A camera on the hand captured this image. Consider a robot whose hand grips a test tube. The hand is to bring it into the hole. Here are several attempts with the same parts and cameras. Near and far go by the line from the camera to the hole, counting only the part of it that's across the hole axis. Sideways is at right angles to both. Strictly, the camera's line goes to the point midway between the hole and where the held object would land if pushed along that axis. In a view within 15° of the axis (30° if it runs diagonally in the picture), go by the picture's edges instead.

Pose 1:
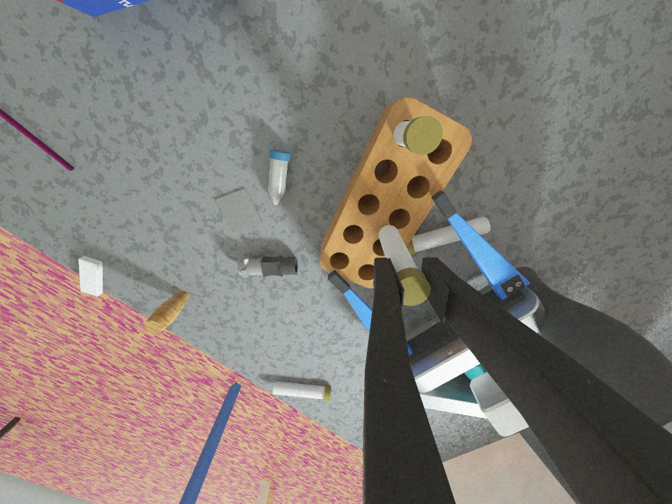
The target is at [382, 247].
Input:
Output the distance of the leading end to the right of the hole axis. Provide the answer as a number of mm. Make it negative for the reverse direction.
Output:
+8
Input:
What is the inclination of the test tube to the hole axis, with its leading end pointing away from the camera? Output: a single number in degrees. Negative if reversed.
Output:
0
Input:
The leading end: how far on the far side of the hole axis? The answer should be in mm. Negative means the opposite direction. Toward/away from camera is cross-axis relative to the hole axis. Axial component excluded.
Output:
-12
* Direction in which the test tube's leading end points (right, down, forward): [0.02, -0.44, 0.90]
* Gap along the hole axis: 3 mm

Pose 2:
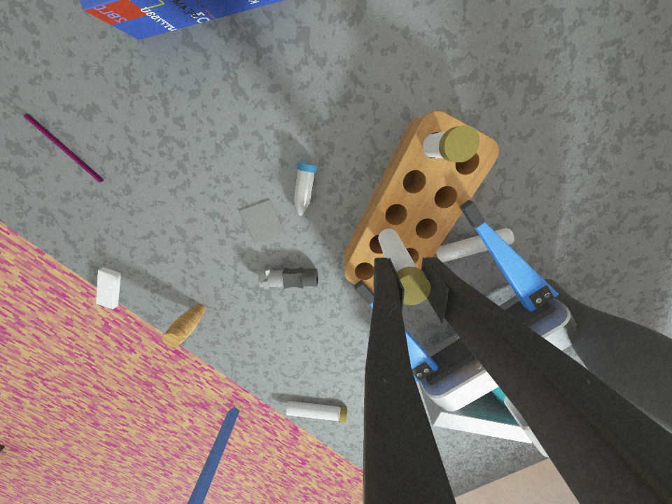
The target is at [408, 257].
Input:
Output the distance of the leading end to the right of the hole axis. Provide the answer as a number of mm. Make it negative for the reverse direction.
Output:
-7
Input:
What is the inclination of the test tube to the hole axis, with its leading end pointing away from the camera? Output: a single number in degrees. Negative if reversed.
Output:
-1
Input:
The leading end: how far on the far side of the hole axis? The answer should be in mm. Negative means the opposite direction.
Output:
-26
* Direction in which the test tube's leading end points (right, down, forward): [0.02, -0.39, 0.92]
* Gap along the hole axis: 1 mm

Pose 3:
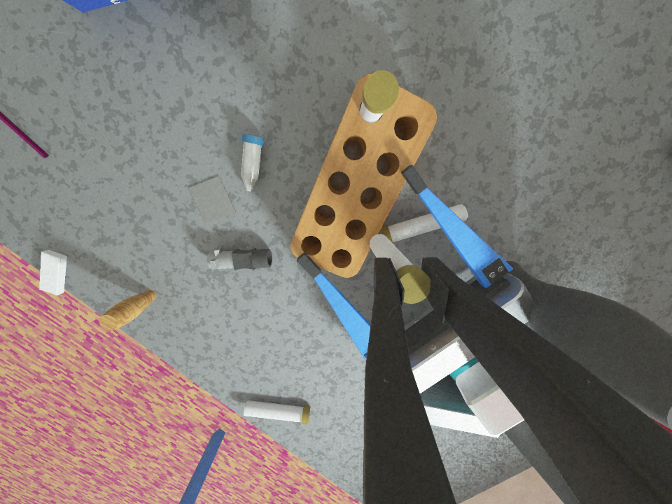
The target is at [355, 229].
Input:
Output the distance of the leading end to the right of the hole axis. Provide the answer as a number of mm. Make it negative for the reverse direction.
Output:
+14
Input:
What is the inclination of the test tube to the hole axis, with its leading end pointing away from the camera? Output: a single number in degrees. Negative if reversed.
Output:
-3
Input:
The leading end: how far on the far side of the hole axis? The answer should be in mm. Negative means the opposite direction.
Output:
+18
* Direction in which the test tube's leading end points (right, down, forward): [-0.08, -0.32, 0.94]
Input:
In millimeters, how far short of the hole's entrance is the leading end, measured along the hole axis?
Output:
Unclear from nearly end-on: roughly 0 to 16 mm. A side view would settle it.

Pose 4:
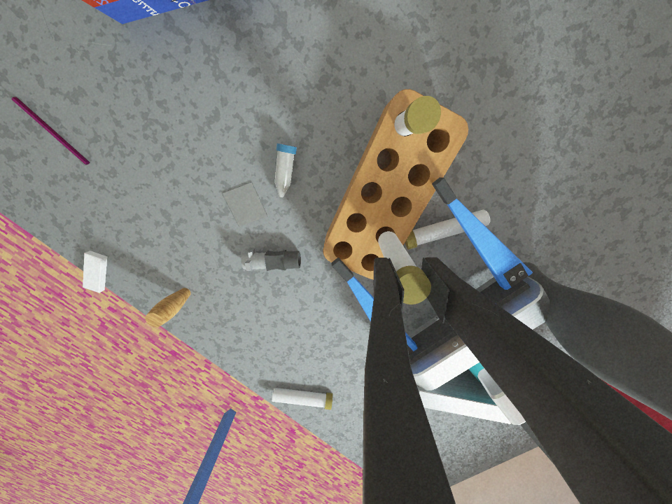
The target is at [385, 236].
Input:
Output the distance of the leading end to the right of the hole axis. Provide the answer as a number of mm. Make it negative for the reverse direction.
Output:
0
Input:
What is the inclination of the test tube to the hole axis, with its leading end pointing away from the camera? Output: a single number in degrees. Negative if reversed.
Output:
0
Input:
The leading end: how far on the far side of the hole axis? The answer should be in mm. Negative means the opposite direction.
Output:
0
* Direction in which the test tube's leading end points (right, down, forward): [0.02, -0.36, 0.93]
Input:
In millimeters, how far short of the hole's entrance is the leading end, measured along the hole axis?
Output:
Unclear at this size: roughly 5 to 28 mm. A closer look would help.

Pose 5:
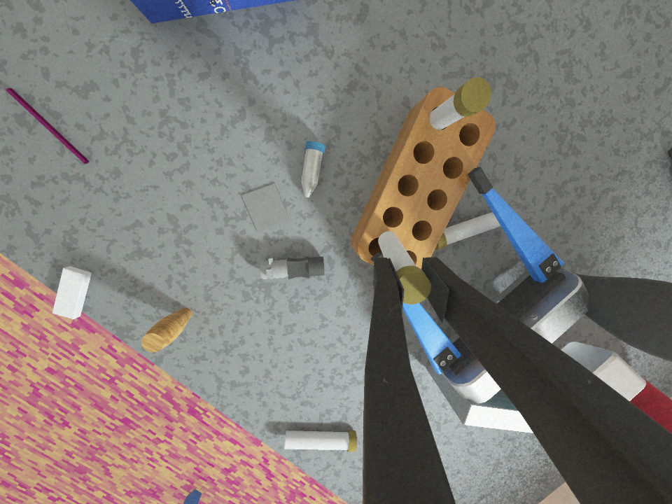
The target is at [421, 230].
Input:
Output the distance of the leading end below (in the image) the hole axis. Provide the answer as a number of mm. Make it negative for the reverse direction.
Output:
+18
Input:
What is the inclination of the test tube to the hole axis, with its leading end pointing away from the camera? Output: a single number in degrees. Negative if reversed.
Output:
+3
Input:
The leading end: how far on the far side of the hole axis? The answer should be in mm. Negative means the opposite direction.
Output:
-26
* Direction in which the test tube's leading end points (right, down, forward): [0.02, -0.36, 0.93]
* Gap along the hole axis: 3 mm

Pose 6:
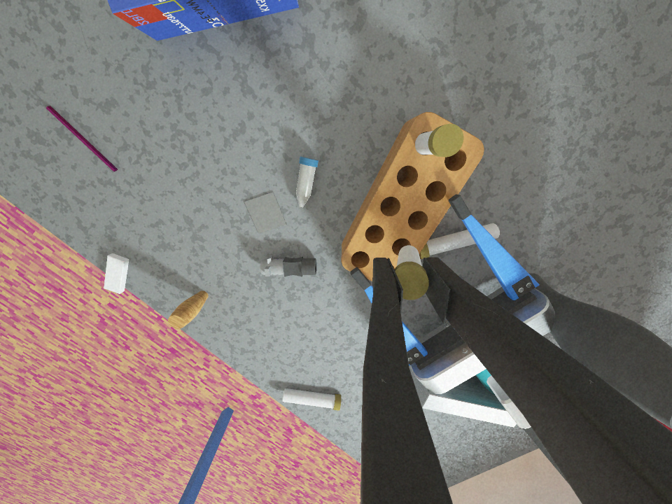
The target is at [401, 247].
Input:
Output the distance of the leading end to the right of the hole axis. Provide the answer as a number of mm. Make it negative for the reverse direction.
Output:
+1
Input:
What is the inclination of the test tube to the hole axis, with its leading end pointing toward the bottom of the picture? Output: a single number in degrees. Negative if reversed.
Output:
+11
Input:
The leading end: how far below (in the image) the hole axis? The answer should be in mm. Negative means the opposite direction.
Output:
-2
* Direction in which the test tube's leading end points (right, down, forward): [0.27, -0.16, 0.95]
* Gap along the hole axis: 23 mm

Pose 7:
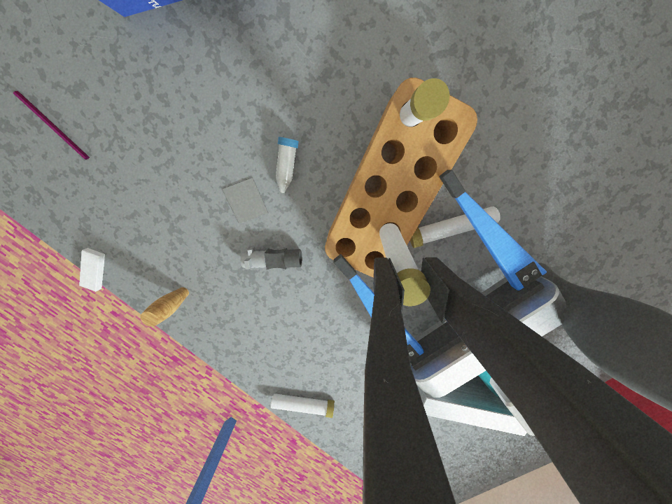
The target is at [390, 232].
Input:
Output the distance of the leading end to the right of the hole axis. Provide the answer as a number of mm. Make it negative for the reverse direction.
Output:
-1
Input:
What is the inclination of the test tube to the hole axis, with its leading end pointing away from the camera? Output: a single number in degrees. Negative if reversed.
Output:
-7
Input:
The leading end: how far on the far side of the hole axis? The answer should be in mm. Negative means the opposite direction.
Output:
-2
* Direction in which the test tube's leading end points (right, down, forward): [0.02, -0.46, 0.89]
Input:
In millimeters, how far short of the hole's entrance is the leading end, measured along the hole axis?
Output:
Unclear at this size: roughly 0 to 20 mm. A closer look would help.

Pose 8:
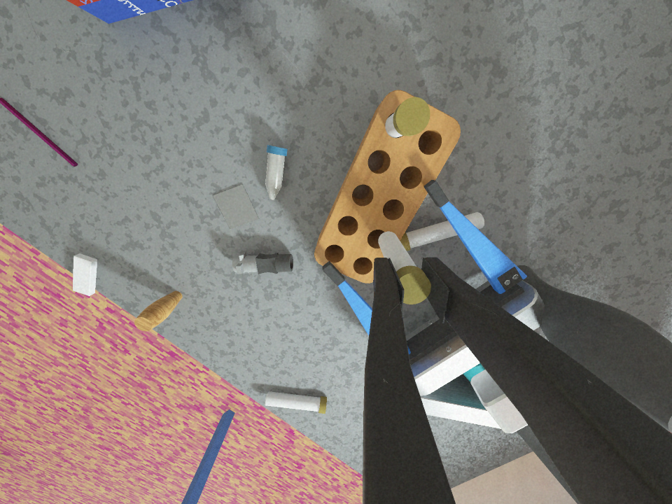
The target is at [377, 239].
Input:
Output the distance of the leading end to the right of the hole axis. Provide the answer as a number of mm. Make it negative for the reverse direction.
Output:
+7
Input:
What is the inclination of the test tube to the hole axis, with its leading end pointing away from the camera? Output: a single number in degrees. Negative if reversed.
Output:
0
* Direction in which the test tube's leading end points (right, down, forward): [0.02, -0.36, 0.93]
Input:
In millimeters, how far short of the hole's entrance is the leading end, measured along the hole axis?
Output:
Unclear at this size: roughly 1 to 23 mm. A closer look would help.
